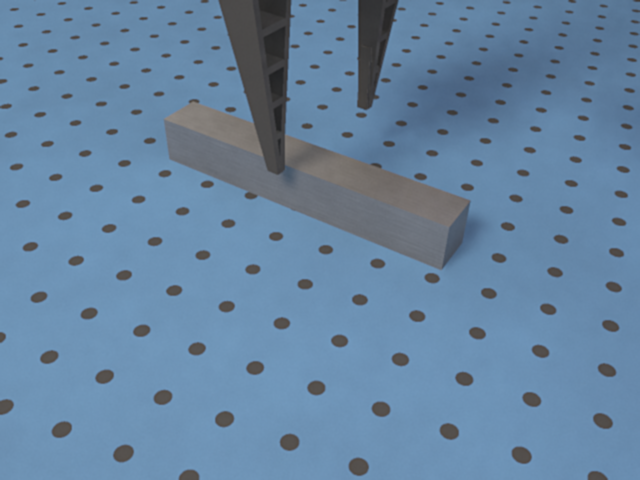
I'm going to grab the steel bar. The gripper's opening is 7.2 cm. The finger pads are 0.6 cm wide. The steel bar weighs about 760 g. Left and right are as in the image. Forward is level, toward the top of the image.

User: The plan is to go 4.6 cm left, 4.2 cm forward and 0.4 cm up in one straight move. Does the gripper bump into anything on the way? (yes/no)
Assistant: no
